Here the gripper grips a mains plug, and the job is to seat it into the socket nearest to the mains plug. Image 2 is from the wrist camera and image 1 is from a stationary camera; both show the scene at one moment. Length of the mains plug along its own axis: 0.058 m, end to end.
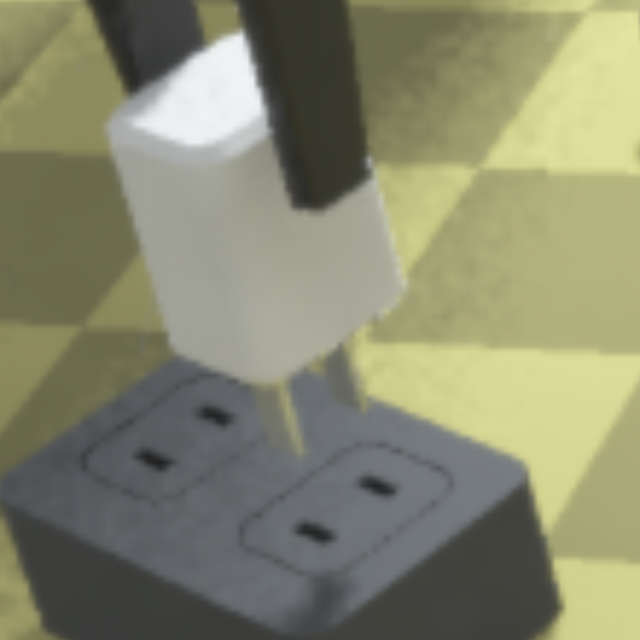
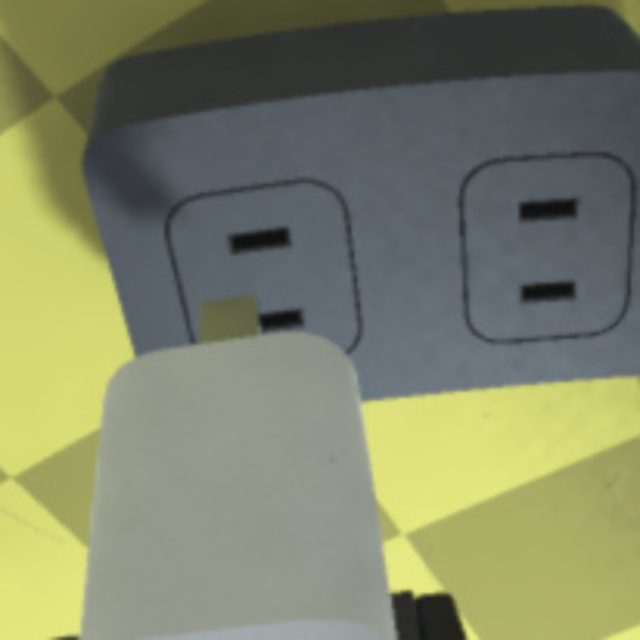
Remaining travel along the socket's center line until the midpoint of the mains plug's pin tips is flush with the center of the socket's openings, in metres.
0.018 m
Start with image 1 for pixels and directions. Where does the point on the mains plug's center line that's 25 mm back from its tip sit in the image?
(279, 284)
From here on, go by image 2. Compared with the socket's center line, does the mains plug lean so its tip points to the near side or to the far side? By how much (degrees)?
0 deg
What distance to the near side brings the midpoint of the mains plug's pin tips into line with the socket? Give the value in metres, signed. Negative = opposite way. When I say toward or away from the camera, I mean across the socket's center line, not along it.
-0.002
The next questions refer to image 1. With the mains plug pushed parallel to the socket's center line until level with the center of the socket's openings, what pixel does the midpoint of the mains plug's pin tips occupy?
(348, 526)
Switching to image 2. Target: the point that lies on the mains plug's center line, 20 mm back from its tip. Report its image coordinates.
(243, 457)
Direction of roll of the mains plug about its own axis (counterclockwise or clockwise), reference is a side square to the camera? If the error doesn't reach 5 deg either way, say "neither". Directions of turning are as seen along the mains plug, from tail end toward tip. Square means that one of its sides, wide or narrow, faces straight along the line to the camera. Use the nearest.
counterclockwise
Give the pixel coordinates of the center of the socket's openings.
(266, 281)
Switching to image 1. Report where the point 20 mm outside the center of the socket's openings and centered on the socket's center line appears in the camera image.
(314, 399)
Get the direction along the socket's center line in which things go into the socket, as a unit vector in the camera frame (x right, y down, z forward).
[0.15, 0.83, 0.54]
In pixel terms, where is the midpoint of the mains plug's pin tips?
(320, 428)
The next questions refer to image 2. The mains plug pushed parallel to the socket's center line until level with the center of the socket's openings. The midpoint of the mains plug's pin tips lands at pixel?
(236, 268)
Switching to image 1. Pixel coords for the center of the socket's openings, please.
(346, 509)
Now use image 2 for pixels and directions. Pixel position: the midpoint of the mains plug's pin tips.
(239, 345)
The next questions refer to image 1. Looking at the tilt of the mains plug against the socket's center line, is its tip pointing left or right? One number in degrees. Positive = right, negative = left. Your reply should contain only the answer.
0
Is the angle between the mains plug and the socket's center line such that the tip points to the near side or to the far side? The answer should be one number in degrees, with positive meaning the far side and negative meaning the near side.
0
